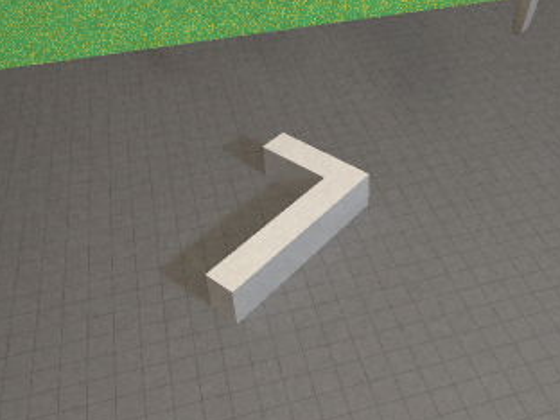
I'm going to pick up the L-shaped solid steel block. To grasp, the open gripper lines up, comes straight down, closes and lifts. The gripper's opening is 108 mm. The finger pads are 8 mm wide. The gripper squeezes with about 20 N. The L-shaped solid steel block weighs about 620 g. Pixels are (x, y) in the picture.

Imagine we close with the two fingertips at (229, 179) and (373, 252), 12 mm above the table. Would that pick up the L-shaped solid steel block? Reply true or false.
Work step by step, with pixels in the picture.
Way in: clear.
The fingers overlap it by 13 mm from their tips.
Width at the pads: 19 mm
Once gripped, the pads press on it head-on.
Weight: about 620 g
Center of mass: (298, 213), 11 mm horizontally from the middle of where it's gripped
The pads can hold that.
Answer: true
